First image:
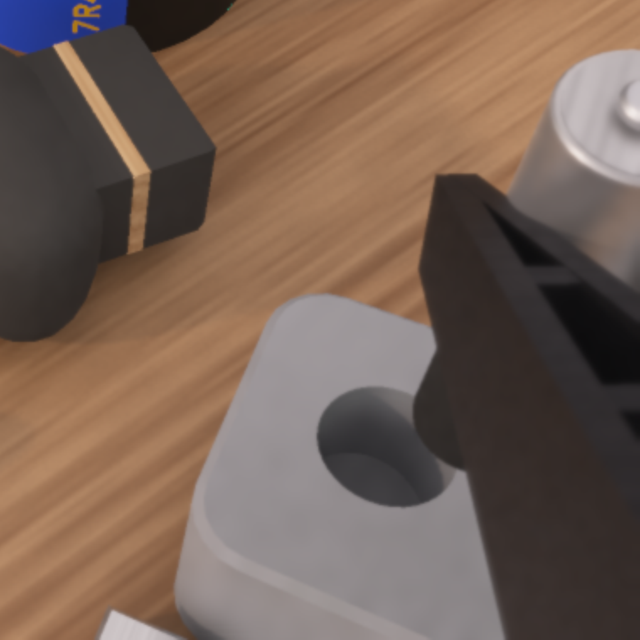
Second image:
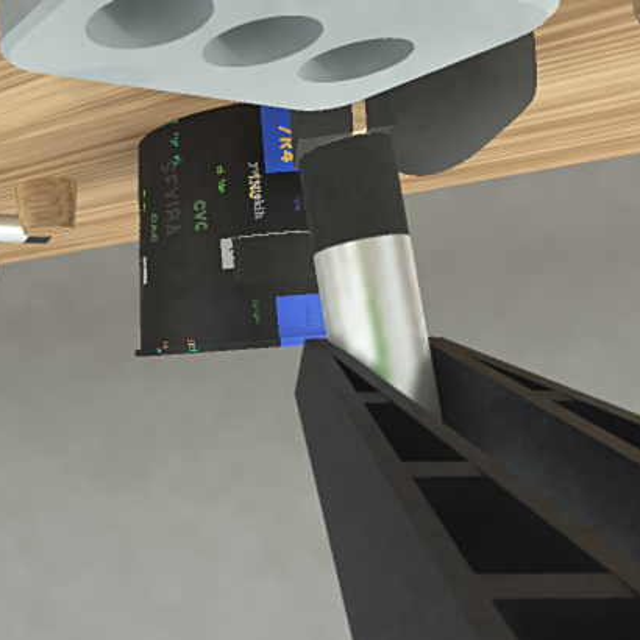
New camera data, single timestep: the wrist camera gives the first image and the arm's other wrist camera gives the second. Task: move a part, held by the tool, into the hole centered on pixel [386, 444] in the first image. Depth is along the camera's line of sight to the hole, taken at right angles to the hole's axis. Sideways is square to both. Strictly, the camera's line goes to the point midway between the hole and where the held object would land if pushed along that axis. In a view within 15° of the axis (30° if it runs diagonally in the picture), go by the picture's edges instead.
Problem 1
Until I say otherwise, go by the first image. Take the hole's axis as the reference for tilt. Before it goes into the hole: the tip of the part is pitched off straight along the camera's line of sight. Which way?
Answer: Away from the lens
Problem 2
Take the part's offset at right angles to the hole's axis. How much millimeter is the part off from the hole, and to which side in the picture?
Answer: 5.7 mm to the right
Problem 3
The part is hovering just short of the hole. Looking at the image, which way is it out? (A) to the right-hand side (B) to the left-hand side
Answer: A
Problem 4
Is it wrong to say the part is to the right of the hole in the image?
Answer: No
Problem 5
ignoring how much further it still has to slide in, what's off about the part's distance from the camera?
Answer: it's too close
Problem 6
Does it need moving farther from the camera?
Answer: Yes.
